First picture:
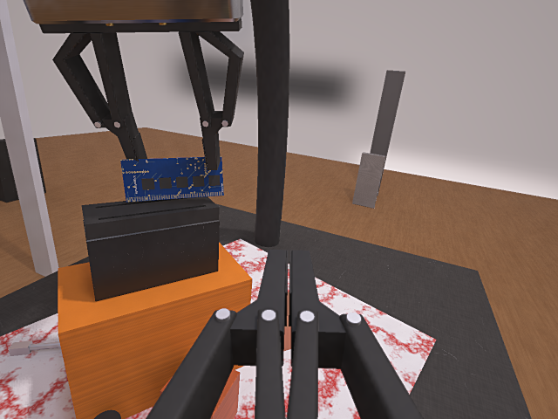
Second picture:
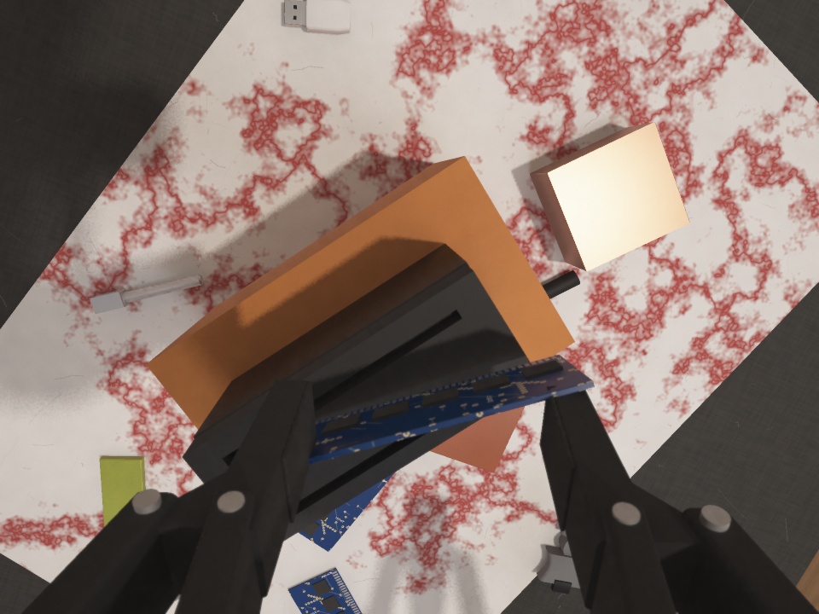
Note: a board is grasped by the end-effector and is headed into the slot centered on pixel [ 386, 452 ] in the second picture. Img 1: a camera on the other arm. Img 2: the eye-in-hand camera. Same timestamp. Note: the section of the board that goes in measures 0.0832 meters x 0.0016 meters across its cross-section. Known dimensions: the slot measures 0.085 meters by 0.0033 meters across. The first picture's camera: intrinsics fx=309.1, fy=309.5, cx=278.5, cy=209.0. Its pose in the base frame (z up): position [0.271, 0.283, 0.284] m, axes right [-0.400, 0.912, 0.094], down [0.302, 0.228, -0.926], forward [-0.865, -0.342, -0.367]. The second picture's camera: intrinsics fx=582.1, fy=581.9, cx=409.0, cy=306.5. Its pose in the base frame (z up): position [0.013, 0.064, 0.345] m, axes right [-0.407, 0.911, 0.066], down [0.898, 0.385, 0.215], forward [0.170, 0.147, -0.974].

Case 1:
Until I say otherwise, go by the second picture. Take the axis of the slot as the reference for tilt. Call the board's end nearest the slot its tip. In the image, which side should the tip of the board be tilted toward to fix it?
Left
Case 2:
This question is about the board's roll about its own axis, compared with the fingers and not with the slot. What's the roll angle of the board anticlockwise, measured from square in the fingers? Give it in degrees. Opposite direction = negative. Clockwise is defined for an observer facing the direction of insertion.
17
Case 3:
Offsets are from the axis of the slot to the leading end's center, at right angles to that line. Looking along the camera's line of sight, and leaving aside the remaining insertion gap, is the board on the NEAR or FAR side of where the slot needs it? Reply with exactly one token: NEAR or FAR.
NEAR
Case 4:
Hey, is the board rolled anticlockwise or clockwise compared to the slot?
clockwise
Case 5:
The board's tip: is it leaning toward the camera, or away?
away
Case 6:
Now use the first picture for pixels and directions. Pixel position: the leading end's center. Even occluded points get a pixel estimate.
[177, 198]
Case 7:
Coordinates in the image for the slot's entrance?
[156, 211]
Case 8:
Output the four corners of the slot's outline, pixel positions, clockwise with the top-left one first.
[98, 218], [204, 205], [205, 206], [99, 219]
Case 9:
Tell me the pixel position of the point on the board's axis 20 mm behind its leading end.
[175, 176]
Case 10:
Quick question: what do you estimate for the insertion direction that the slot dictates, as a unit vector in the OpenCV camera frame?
[-0.09, 0.93, 0.37]
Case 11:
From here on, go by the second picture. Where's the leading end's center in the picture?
[422, 394]
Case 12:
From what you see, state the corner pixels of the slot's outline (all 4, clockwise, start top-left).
[271, 518], [498, 376], [503, 385], [277, 526]
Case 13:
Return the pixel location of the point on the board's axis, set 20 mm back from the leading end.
[421, 412]
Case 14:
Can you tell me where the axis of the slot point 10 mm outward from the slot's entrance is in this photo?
[387, 468]
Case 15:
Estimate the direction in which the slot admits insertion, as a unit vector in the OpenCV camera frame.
[-0.07, -0.22, 0.97]
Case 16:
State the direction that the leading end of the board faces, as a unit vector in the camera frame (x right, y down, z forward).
[0.04, -0.09, 1.00]
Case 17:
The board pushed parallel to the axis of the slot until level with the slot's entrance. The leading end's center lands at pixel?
[421, 388]
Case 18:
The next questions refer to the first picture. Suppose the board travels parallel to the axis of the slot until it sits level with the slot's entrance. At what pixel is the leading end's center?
[177, 204]
